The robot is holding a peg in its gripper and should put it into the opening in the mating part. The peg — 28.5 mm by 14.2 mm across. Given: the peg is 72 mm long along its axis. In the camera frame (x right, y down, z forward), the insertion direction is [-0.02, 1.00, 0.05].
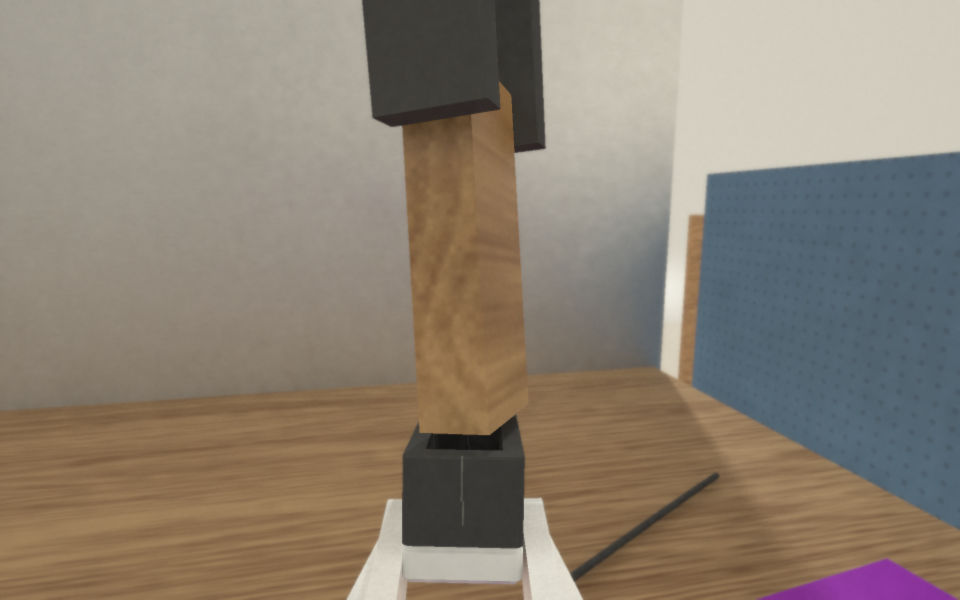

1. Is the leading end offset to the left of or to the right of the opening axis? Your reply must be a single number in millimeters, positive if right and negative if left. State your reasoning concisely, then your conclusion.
Leading end at [479, 416], opening at [467, 428]
Gap along the axis ≈ 2.4 mm
Pushed straight in, it lands at [479, 428]
Its miss has a component of 11.9 px right
Scale that way ≈ 4.69 px/mm
Offset = 11.9 / 4.69 = 2.5 mm
Answer: 2.5
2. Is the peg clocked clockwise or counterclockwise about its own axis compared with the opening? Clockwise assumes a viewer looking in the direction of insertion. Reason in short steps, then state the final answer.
Across its leading end, its midline runs from [448, 416] to [511, 417]
Matched to the opening, that would run from [446, 418] to [512, 415]
So it's rolled about 19° clockwise
Answer: Clockwise
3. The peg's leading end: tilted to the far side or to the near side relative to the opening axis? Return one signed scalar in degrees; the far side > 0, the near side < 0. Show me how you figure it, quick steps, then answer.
If it were straight, the peg would be seen about 75° from end-on
It's seen about 78° from end-on
Its tail end leans 78 - 75 = 3° to the far side, so its leading end points to the near side
Answer: -3
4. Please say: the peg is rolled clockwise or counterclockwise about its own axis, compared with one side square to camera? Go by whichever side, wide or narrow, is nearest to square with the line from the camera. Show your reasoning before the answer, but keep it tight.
Across its leading end, its midline runs from [448, 416] to [511, 417]
Square to the camera, that would run from [445, 418] to [512, 414]
So it's rolled about 21° clockwise
Answer: Clockwise
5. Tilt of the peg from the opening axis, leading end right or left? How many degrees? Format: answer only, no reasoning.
Right, 4°
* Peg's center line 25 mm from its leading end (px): [472, 299]
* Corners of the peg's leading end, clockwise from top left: [419, 432], [471, 403], [528, 403], [489, 435]
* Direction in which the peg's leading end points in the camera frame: [0.06, 1.00, 0.00]
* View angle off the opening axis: 74°
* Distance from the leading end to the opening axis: 2.5 mm
